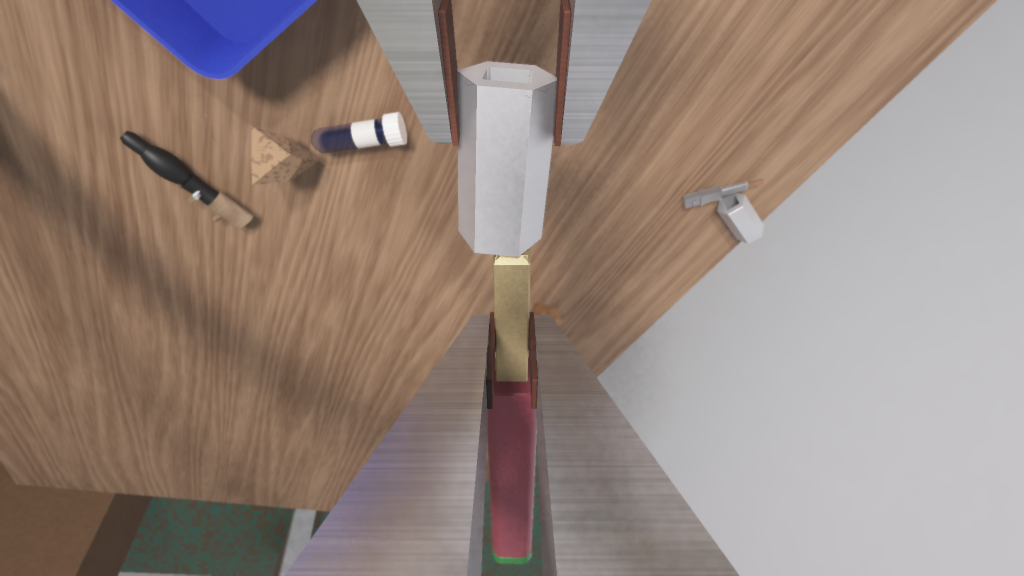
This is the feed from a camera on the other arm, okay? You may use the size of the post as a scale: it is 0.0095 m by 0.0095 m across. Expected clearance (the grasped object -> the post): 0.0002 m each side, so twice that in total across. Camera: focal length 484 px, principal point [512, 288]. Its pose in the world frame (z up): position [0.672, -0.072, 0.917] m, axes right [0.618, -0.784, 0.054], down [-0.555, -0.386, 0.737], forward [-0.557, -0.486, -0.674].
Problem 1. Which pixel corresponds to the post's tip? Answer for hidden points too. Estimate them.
[511, 248]
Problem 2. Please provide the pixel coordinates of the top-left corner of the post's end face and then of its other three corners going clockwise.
[497, 240], [527, 240], [527, 256], [495, 256]
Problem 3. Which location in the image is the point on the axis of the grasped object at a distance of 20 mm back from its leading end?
[503, 162]
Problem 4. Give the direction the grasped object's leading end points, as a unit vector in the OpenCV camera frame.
[-0.06, 0.78, 0.62]
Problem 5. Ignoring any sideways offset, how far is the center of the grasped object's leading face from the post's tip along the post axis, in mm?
1.3 mm
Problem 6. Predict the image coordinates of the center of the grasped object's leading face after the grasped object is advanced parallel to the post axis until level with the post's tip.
[499, 239]
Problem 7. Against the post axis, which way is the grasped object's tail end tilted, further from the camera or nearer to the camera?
nearer
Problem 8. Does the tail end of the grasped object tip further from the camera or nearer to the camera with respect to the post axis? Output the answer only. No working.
nearer
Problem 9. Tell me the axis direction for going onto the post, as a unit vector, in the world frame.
[-0.78, -0.60, 0.20]
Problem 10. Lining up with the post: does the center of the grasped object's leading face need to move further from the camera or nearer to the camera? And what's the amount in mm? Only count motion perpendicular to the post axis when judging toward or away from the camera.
nearer, 4.5 mm
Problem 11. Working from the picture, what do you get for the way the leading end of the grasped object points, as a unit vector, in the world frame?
[-0.82, -0.56, 0.15]
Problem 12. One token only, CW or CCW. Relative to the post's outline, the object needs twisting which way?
CCW
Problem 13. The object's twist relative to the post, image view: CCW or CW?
CW
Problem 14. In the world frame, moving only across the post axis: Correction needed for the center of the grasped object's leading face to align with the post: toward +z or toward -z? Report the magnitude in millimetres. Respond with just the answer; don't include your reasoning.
+z, 4.5 mm
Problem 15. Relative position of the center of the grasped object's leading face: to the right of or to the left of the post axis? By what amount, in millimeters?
left, 3.1 mm
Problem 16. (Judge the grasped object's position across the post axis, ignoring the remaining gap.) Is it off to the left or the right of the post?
left
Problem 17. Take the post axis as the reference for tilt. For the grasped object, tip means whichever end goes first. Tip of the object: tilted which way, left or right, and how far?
3.5° to the left
